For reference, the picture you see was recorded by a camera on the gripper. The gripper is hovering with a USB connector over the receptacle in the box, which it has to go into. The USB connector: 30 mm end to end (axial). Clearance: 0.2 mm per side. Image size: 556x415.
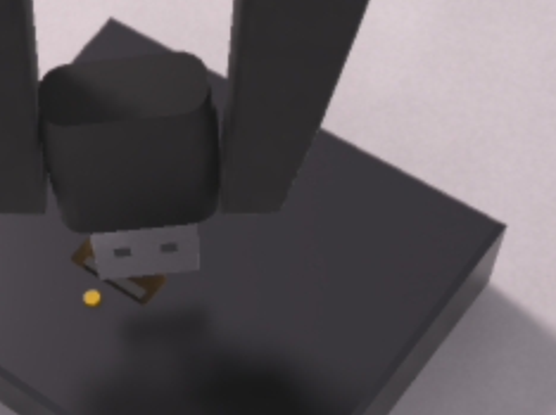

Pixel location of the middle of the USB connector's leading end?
(148, 259)
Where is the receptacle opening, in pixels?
(117, 268)
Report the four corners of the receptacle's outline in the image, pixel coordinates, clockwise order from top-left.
(92, 231), (168, 277), (144, 306), (68, 259)
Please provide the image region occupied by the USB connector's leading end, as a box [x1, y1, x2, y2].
[97, 237, 200, 280]
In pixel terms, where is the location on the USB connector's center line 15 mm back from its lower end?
(137, 184)
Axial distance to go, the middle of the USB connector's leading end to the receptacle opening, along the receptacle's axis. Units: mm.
8.0 mm
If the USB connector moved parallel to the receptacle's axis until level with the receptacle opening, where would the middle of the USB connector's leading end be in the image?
(156, 294)
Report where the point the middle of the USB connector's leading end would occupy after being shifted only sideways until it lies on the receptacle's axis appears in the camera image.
(107, 232)
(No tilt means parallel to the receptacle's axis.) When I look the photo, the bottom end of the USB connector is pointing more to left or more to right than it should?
left
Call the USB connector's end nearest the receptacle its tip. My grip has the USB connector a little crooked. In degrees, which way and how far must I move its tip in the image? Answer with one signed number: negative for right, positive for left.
-2°
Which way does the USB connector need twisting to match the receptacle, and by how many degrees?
Clockwise, 41°
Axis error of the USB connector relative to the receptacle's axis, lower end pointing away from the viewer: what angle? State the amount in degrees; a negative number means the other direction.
3
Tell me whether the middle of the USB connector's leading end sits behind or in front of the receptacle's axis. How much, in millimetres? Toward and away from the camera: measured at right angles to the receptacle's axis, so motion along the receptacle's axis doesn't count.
In front, 5.2 mm
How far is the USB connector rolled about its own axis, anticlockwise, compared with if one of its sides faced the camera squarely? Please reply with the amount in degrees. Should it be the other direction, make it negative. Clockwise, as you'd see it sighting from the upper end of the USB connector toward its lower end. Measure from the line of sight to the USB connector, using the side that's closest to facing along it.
-4
